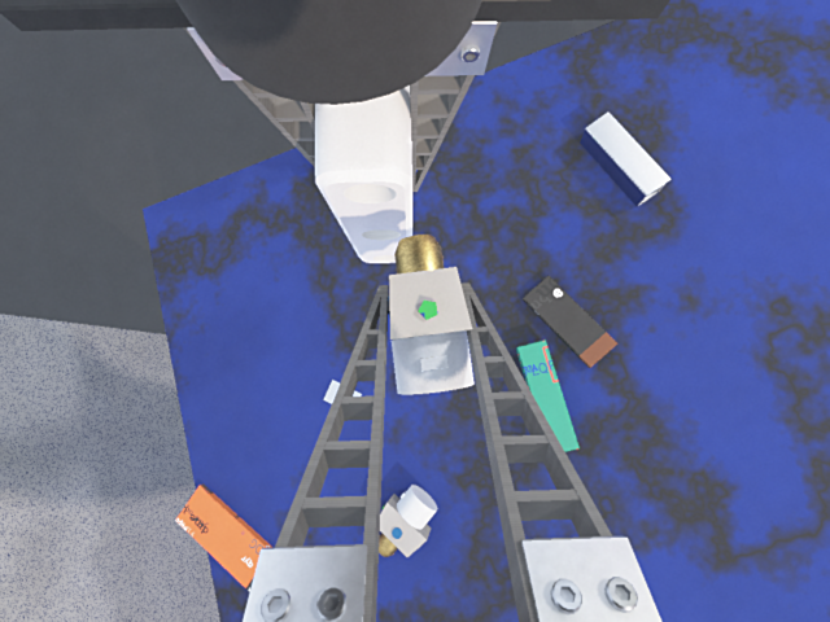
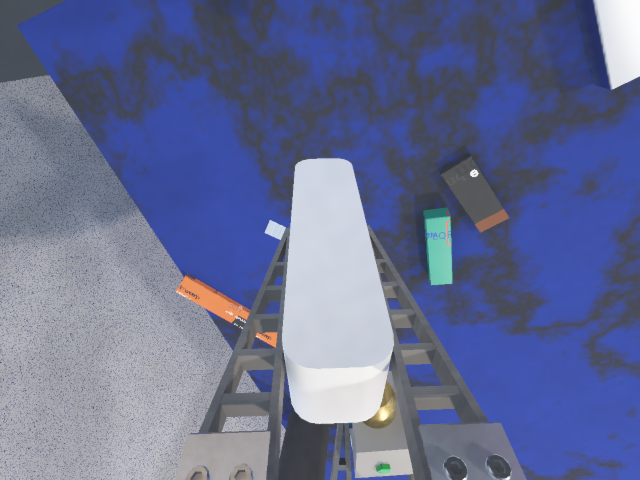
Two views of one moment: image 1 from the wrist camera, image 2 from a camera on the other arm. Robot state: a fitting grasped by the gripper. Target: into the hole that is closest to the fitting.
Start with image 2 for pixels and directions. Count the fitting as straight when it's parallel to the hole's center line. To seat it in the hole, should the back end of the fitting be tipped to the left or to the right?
left
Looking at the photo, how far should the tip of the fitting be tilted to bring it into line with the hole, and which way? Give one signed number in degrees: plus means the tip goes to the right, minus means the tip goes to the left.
5.5°
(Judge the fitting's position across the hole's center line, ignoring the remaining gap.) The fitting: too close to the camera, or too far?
Too far
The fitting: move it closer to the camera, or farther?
Closer
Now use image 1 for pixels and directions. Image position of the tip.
(416, 239)
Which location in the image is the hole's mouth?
(370, 194)
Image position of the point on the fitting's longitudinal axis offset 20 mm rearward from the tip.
(424, 303)
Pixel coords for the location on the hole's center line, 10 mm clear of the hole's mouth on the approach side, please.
(370, 226)
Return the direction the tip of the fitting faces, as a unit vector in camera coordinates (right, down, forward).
[-0.13, -0.99, 0.09]
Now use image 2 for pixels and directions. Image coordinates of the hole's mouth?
(339, 386)
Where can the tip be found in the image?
(375, 391)
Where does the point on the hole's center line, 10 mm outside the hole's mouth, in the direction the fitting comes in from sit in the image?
(339, 401)
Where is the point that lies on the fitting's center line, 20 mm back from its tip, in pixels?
(376, 416)
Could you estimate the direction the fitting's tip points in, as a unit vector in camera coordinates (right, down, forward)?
[-0.12, -0.78, -0.61]
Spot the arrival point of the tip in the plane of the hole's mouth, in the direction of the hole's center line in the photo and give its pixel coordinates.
(379, 372)
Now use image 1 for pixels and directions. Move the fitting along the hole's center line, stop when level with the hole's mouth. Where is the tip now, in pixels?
(415, 198)
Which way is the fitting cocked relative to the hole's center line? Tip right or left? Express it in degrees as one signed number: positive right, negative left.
-5.6
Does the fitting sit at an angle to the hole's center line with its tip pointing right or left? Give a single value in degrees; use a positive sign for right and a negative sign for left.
-5.6
